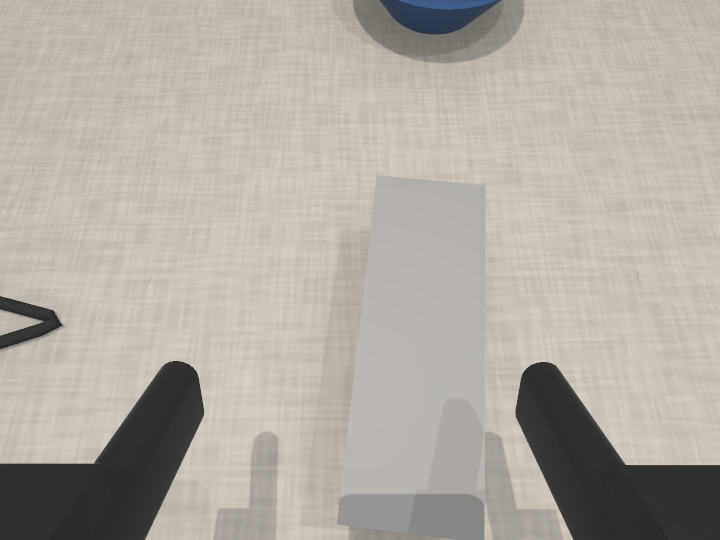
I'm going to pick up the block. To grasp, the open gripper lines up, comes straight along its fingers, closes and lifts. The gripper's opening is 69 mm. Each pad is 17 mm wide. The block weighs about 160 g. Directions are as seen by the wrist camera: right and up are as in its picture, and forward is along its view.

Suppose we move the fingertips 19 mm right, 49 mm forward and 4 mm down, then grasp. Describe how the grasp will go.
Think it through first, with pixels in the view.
Open fingertips: (313, 361) and (520, 361)
Their height above the table: 27 mm
Way in: clear.
The fingers overlap it by 31 mm from their tips.
Width at the pads: 39 mm
Once gripped, the pads press on it head-on.
Weight: about 160 g
Center of mass: (414, 345)
The pads can hold that.
Answer: It's held firmly, and lifts cleanly.
